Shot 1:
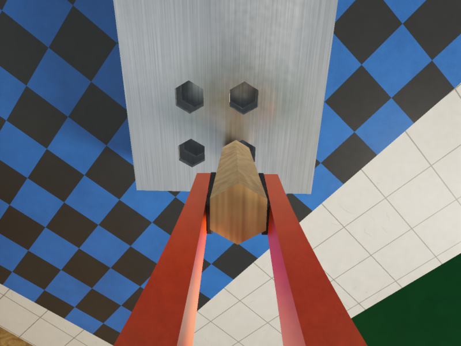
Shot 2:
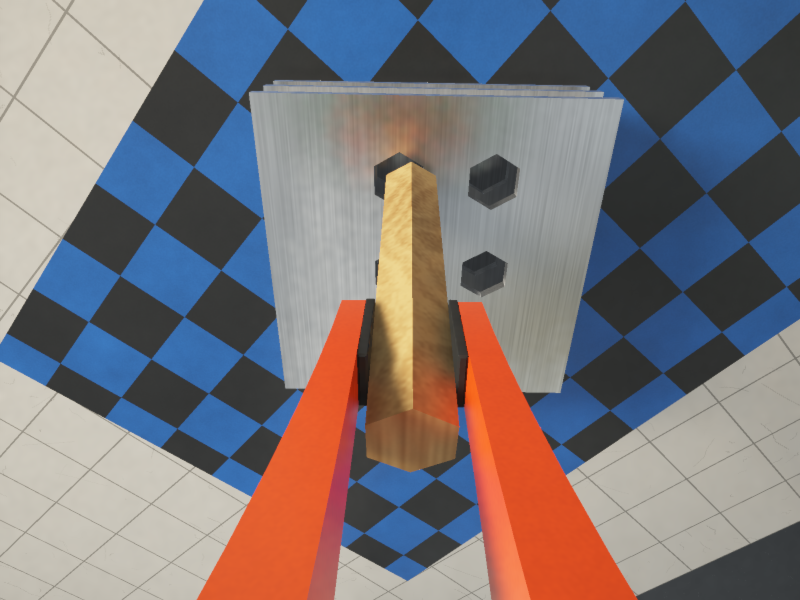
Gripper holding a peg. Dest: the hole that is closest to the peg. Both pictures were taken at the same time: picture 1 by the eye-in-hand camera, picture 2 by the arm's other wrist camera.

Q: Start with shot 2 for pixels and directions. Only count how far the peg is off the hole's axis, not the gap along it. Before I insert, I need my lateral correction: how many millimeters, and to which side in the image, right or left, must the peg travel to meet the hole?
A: 4 mm, left

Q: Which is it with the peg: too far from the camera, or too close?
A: Too far from the camera, 1 mm.

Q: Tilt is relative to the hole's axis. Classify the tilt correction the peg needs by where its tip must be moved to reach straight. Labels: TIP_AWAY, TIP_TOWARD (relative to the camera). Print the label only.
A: TIP_AWAY
